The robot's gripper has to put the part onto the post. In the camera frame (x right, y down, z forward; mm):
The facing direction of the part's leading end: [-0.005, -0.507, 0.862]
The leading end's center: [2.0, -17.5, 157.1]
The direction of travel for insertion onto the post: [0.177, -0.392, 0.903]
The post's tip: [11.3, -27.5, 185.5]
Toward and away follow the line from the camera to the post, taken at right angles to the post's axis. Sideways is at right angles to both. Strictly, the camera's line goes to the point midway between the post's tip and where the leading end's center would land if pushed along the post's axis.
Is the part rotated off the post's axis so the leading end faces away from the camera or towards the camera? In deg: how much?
1.8 deg towards
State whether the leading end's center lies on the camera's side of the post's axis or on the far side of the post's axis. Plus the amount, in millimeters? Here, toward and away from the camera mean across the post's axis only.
0.3 mm to the camera's side
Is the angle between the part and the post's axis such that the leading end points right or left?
Left
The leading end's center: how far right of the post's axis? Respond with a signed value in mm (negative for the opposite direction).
-4.4
